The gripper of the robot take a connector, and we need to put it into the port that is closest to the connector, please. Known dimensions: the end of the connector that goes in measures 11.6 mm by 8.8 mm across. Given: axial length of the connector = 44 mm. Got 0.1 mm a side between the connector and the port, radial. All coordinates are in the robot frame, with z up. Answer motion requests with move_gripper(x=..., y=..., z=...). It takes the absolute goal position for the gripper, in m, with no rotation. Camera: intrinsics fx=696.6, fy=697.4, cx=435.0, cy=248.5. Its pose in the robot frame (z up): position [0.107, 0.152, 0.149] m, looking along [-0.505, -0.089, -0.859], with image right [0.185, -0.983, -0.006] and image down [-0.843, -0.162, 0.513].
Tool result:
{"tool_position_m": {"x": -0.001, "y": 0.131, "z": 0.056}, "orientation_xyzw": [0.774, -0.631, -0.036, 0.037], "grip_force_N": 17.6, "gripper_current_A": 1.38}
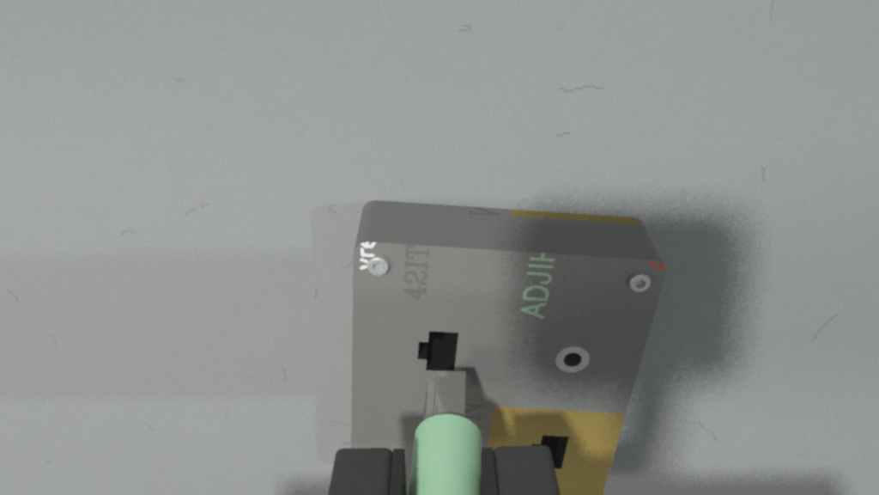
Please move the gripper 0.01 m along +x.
move_gripper(x=0.009, y=0.131, z=0.056)
